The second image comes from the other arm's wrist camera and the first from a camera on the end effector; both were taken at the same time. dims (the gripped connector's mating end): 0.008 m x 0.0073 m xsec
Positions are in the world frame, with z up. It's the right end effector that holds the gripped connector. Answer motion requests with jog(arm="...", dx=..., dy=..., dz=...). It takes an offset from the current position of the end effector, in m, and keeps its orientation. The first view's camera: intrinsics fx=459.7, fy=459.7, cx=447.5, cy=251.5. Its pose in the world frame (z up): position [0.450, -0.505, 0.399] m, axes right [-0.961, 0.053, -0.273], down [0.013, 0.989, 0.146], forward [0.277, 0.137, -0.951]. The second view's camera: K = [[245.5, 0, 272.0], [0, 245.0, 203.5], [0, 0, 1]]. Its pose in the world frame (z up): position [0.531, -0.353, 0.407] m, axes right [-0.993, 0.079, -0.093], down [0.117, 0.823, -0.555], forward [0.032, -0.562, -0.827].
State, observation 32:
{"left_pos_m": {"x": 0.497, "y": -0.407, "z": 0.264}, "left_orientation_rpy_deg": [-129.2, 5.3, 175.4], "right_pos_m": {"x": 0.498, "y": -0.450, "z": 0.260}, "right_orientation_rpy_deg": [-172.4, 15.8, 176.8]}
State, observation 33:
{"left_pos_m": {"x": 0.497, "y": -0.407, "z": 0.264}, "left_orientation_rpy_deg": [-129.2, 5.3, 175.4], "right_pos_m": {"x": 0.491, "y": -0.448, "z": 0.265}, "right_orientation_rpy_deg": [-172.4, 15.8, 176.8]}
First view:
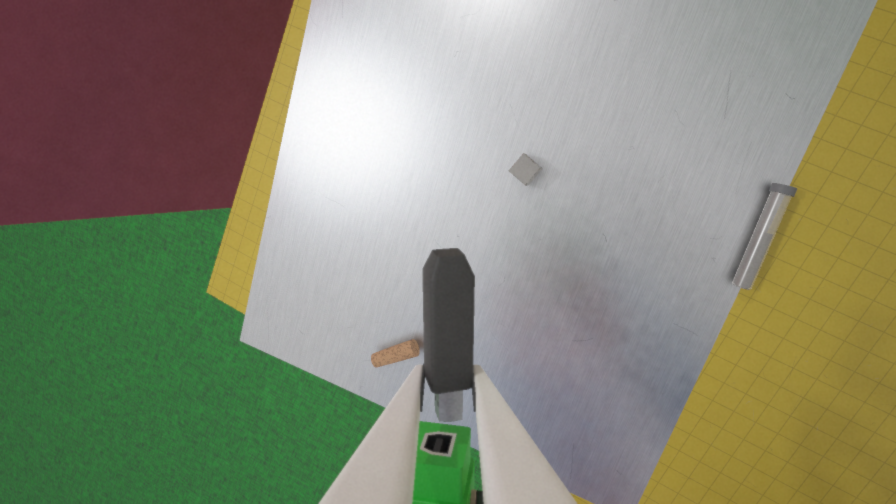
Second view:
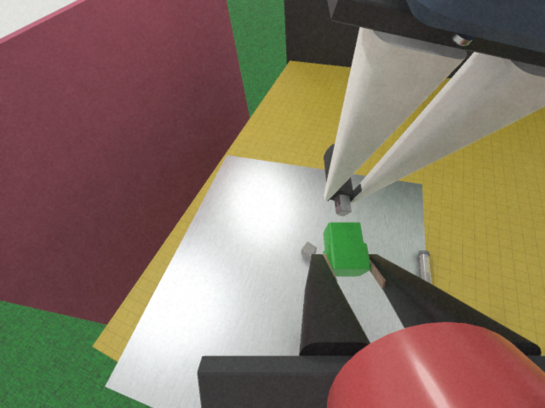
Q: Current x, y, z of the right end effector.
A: {"x": 0.491, "y": -0.448, "z": 0.265}

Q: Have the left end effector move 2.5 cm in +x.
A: jog(arm="left", dx=0.025, dy=0.000, dz=0.000)

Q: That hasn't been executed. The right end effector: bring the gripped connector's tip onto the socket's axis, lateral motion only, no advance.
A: jog(arm="right", dx=0.003, dy=0.000, dz=0.001)
